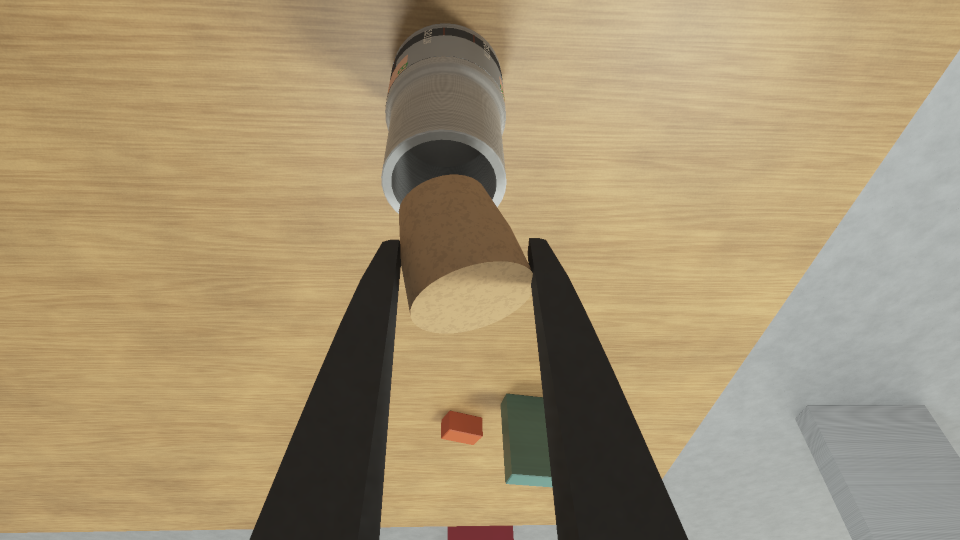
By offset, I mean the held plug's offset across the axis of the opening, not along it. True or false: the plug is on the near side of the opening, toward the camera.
True
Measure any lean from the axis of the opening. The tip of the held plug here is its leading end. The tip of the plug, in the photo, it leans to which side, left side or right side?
left
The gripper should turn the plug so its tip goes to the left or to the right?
So the tip goes to the right.
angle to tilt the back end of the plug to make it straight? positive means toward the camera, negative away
+10°
